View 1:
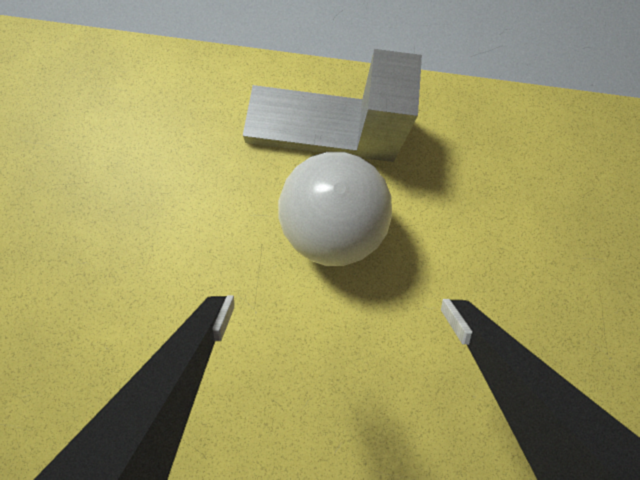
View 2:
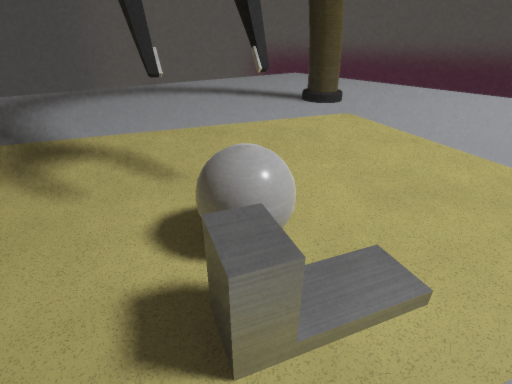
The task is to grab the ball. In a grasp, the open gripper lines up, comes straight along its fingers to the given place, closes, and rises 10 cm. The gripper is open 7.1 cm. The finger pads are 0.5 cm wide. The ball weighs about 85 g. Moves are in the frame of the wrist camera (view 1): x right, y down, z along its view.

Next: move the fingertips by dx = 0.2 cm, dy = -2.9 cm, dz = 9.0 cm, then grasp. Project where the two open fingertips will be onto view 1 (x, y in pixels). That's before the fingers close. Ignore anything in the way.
(274, 226) and (391, 229)

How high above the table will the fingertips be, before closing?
2.0 cm

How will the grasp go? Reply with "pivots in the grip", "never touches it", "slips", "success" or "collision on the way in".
success
